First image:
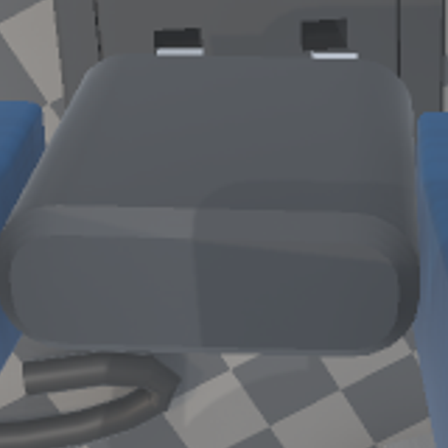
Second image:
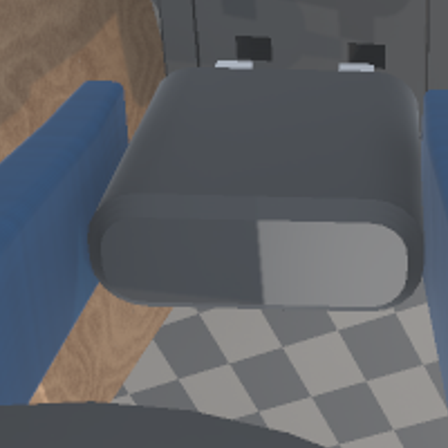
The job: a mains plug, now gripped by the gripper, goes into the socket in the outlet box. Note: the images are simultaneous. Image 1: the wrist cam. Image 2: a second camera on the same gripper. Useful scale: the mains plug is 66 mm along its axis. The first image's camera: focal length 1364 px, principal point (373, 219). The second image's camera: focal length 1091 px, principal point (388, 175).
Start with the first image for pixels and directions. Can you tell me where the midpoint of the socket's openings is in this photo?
(252, 39)
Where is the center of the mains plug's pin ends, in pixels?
(258, 62)
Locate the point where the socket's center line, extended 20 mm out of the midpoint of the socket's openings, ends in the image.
(266, 89)
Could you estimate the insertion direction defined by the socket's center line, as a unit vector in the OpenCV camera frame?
[-0.18, -0.46, 0.87]
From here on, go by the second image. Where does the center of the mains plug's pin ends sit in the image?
(296, 71)
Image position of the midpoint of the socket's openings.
(309, 52)
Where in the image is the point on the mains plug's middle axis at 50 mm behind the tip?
(267, 204)
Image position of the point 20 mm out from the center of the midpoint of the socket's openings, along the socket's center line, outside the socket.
(280, 91)
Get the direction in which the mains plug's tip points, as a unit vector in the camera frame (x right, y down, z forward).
[0.01, -0.46, 0.89]
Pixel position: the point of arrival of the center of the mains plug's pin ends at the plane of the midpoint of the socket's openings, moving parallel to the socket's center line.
(310, 52)
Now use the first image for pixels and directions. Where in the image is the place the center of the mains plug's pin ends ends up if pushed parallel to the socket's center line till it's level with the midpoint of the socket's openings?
(251, 38)
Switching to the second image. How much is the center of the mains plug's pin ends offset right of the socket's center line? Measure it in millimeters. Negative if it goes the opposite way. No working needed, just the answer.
0.2
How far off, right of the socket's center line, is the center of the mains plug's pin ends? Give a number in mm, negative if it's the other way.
0.2
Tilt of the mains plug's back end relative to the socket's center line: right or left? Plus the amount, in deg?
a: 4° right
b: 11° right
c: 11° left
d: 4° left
b
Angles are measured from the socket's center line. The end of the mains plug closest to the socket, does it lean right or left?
It leans left.
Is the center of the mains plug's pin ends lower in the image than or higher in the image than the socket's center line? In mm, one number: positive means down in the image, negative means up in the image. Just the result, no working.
0.1
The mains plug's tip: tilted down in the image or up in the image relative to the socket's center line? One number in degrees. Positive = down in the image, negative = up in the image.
-1
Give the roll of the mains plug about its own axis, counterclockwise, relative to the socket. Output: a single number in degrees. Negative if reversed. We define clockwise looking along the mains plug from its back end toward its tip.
-2
